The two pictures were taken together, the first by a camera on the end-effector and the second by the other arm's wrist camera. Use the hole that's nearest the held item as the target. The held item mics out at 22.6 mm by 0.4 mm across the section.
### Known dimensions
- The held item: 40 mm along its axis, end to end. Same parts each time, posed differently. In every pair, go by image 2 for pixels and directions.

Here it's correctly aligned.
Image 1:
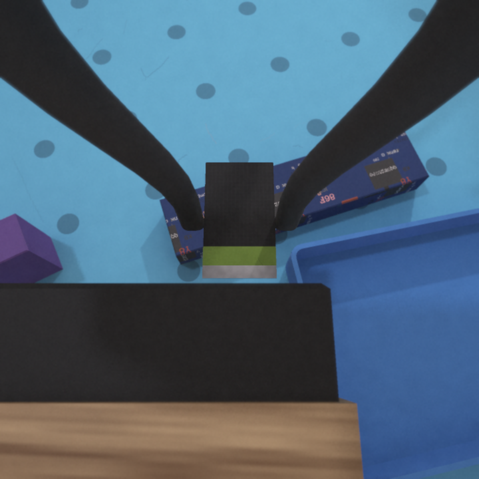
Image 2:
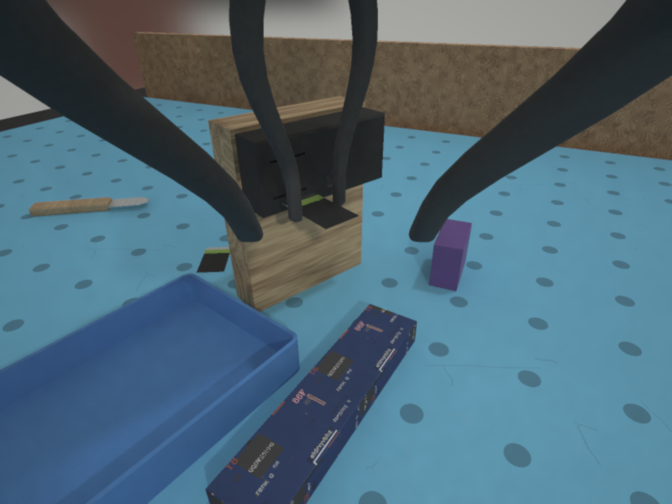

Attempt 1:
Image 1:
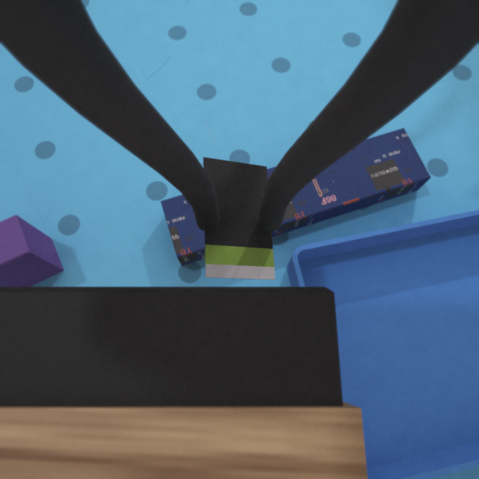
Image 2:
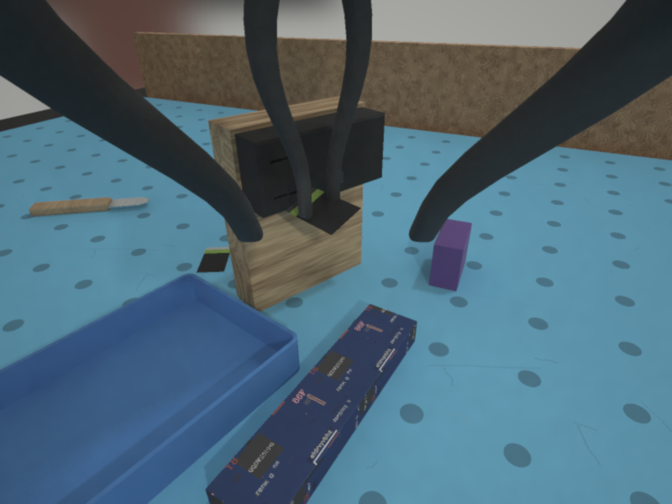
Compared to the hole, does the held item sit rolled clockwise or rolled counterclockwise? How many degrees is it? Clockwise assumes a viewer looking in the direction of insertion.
Counterclockwise, 21°
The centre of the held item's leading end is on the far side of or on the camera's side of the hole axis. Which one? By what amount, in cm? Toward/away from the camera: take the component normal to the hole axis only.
Far side, 0.03 cm
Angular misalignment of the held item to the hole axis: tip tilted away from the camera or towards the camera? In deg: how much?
Towards, 2°
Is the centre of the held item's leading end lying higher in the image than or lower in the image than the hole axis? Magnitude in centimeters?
Lower, 0.02 cm
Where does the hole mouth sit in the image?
(290, 193)
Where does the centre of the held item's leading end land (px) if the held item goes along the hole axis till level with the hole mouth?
(290, 194)
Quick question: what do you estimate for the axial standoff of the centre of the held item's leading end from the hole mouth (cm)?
0.89 cm

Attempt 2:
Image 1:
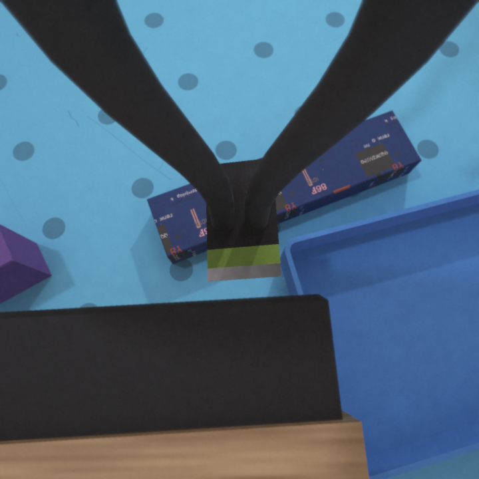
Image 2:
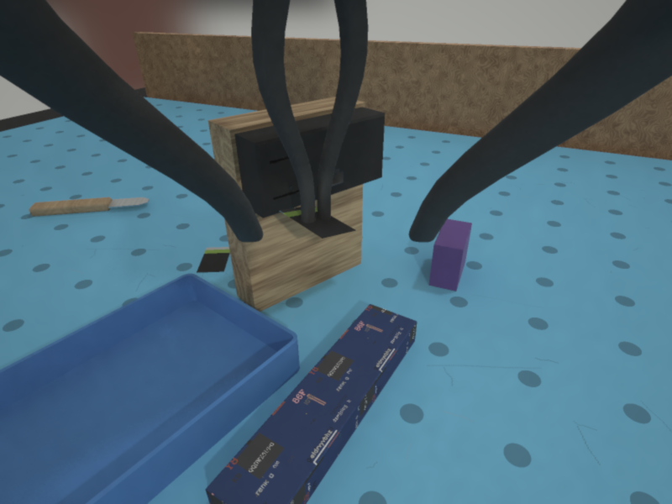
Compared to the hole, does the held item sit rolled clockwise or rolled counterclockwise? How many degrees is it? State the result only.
Clockwise, 8°
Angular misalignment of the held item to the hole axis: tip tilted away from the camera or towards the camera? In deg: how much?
0°
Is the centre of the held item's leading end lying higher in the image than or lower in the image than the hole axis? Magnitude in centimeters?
Lower, 0.56 cm
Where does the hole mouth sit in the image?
(290, 193)
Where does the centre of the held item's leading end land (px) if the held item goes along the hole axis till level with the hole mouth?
(286, 202)
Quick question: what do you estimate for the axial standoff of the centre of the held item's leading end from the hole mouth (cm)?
1.04 cm

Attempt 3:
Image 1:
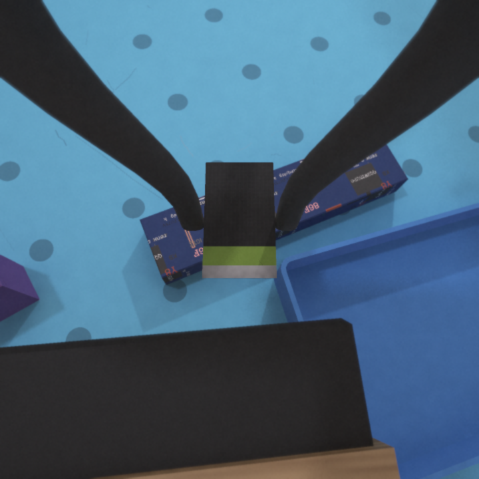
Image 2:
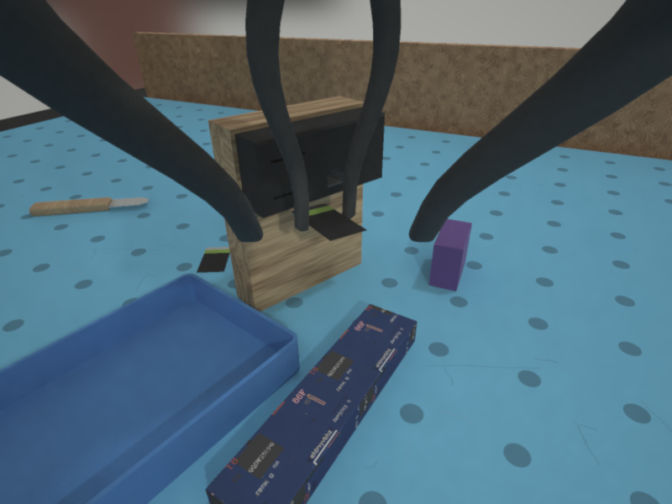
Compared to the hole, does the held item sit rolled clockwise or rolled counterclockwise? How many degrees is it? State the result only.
Clockwise, 3°
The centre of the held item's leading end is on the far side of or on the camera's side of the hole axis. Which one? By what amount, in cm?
Far side, 0.16 cm
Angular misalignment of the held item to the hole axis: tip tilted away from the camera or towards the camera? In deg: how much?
Away, 4°
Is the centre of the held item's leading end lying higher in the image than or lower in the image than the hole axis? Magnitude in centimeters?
Lower, 0.21 cm
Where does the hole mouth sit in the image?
(290, 193)
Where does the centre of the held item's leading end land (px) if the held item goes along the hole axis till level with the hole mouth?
(290, 197)
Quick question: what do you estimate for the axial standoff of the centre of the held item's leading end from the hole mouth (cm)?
1.74 cm

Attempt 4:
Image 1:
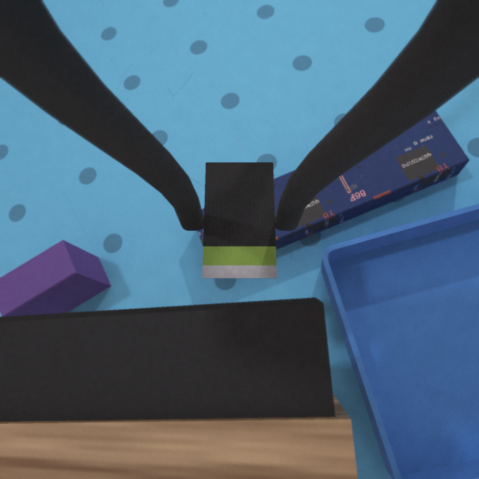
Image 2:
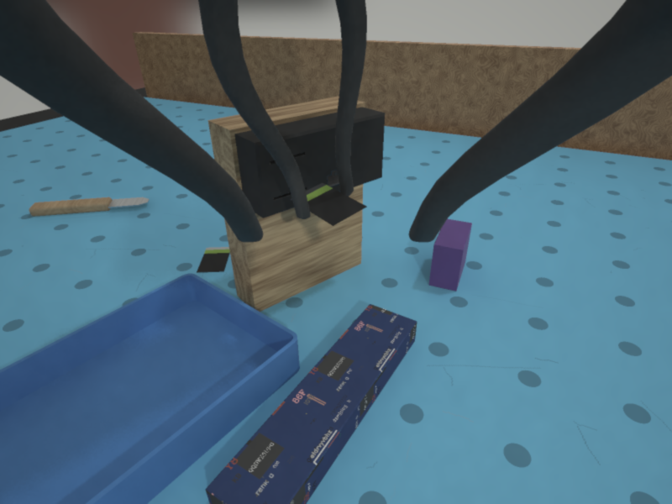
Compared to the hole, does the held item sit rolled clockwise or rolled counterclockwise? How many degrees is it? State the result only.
Counterclockwise, 10°
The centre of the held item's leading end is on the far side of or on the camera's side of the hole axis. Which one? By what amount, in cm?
Far side, 0.01 cm
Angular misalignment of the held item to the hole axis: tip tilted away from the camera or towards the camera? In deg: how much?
Away, 1°
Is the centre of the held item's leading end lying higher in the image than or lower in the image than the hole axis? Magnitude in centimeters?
Higher, 0.57 cm
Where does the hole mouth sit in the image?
(290, 193)
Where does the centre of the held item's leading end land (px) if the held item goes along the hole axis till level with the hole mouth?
(295, 185)
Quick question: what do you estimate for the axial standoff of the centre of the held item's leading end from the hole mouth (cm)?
1.15 cm

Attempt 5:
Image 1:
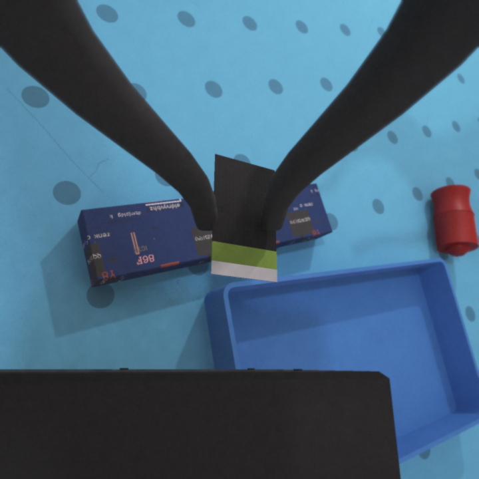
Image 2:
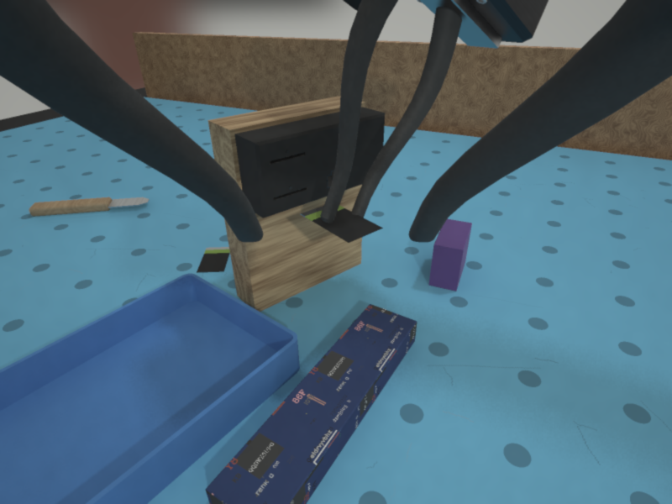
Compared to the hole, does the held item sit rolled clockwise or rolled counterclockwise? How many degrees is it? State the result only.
0°
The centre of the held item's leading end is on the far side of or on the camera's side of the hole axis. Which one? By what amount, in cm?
Camera's side, 0.03 cm
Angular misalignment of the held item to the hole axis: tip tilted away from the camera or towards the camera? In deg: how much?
0°
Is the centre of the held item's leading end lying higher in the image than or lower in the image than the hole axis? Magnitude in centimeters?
Higher, 0.01 cm
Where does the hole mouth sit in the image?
(290, 193)
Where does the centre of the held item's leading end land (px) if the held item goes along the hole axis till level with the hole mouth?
(290, 193)
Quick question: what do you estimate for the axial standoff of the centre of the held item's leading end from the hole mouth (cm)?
2.62 cm
